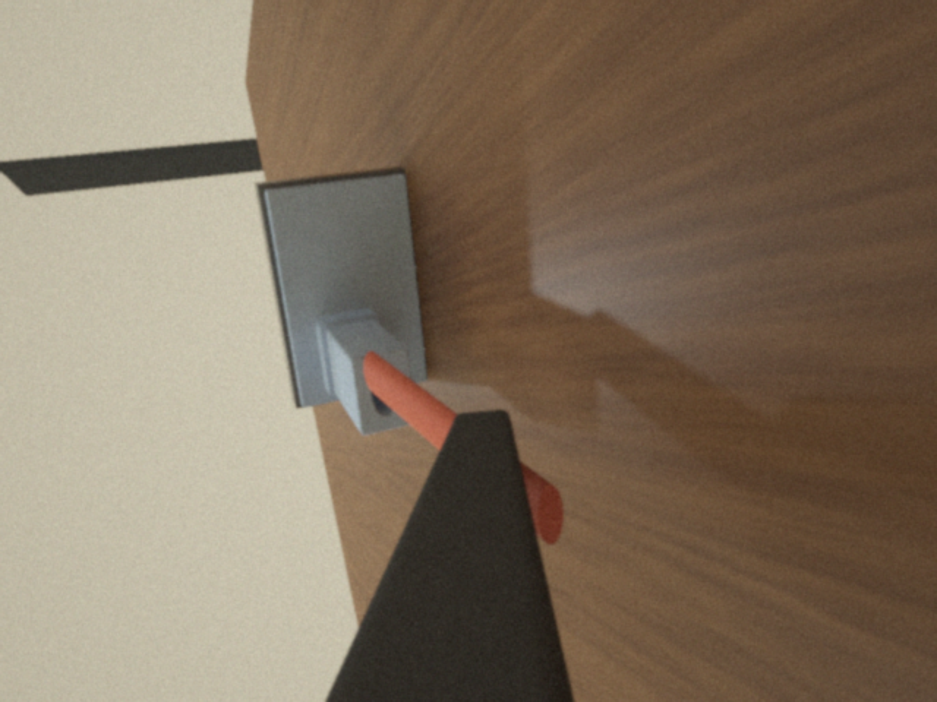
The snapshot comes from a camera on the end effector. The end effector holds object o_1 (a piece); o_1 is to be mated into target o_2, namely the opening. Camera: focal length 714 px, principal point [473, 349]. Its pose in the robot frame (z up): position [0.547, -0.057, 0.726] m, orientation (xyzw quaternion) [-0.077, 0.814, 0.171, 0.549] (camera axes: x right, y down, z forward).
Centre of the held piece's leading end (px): [373, 372]
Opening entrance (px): [384, 392]
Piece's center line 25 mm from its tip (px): [407, 399]
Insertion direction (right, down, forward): [-0.38, -0.28, 0.88]
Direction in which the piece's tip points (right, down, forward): [-0.49, -0.28, 0.83]
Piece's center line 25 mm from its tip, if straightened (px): [397, 399]
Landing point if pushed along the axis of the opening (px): [366, 363]
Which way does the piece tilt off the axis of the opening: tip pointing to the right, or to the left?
Left
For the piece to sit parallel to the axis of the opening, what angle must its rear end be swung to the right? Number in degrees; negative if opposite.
-7
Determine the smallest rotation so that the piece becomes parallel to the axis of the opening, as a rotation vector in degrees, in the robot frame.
[0, 7, 2]
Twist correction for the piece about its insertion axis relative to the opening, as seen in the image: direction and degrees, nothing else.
clockwise 3°
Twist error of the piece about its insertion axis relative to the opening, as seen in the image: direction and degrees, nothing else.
counterclockwise 3°
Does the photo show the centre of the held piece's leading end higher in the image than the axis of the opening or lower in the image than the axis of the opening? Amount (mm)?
10.6 mm higher
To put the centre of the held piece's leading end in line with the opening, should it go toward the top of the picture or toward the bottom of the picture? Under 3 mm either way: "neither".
Down
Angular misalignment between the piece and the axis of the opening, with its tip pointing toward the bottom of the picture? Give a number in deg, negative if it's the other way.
-1
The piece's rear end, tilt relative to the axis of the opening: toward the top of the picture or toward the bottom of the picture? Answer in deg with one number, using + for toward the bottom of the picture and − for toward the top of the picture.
1
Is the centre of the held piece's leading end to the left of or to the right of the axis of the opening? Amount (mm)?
5.5 mm left
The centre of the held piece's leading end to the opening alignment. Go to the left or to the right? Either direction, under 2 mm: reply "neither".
Right
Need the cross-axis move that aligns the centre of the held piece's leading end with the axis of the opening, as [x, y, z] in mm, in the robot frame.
[-0.4, 11.0, -4.6]
